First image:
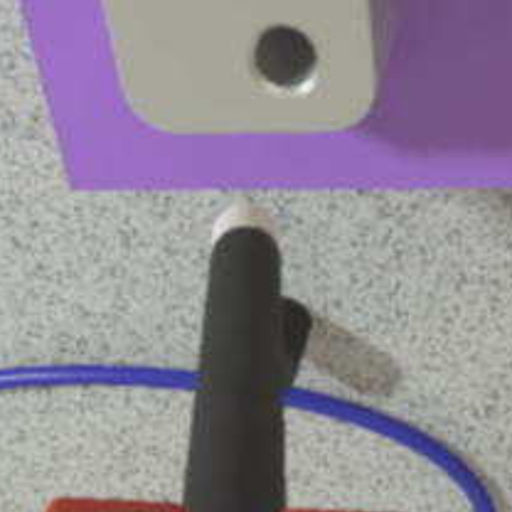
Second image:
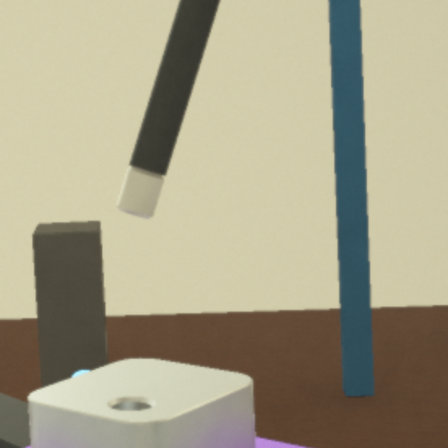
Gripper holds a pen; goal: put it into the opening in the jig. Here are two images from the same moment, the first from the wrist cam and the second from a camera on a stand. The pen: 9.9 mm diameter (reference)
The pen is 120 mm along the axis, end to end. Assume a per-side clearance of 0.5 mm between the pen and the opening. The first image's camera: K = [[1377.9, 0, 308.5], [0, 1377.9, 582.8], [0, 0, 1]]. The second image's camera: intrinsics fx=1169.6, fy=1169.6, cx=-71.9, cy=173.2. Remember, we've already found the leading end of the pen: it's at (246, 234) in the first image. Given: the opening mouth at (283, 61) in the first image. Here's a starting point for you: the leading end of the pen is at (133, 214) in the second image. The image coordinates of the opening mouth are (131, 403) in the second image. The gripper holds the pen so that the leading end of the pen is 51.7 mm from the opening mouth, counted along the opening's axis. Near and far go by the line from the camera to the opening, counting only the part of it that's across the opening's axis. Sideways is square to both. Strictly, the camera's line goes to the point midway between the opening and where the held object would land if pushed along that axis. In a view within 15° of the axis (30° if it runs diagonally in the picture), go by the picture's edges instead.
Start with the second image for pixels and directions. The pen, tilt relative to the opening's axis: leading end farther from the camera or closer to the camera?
closer

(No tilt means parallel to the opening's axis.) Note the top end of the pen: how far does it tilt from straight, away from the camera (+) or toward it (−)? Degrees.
3°

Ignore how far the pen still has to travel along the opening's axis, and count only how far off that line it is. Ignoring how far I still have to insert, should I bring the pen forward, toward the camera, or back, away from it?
I should bring it back.

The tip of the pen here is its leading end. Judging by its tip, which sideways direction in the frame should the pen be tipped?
Right

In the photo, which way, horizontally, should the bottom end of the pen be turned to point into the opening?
Right
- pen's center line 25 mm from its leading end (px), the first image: (244, 292)
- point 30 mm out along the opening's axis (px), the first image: (245, 151)
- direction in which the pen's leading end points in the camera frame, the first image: [-0.02, -0.52, 0.85]
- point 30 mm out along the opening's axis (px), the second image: (125, 293)
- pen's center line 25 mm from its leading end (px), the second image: (162, 122)
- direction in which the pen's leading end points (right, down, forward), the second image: [-0.28, 0.96, 0.09]
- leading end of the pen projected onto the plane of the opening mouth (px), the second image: (144, 407)
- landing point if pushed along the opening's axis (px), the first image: (312, 65)
